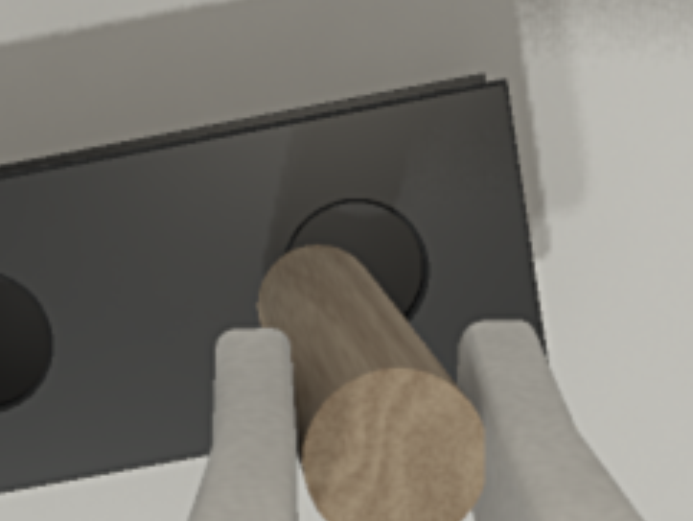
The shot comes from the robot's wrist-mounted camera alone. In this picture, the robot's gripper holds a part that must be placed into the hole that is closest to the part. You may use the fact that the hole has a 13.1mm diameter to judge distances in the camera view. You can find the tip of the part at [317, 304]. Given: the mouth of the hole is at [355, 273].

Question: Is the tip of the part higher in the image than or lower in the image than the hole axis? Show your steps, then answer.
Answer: Leading end at [317, 304], hole at [355, 273]
Gap along the axis ≈ 4.3 mm
Pushed straight in, it lands at [315, 297]
Its miss has a component of 24.6 px toward the bottom of the picture
Scale that way ≈ 10.47 px/mm
Offset = 24.6 / 10.47 = 2.3 mm
Final answer: Lower
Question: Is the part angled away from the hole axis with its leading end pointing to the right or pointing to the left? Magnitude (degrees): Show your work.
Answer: Leading end at [317, 304]
50 mm back along its center line: [377, 424]
If it were straight, that would be at [344, 430]
The difference has a component of 33.8 px to the right
At about 15.51 px/mm, that's 33.8 / 15.51 = 2.2 mm
Its rear end leans asin(2.2 / 50) = 3° that way, so its leading end points to the left
Final answer: Left, 3 degrees
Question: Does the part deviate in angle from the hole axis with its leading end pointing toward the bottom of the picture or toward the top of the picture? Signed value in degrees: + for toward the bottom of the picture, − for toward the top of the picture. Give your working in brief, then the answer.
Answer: Leading end at [317, 304]
50 mm back along its center line: [377, 424]
If it were straight, that would be at [344, 430]
The difference has a component of 4.9 px toward the top of the picture
At about 15.12 px/mm, that's 4.9 / 15.12 = 0.3 mm
Its rear end leans asin(0.3 / 50) = 0° that way
Final answer: 0
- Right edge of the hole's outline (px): [424, 272]
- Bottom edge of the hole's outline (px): [354, 341]
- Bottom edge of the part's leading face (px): [317, 363]
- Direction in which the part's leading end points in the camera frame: [-0.05, -0.25, 0.97]
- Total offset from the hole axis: 4.4 mm
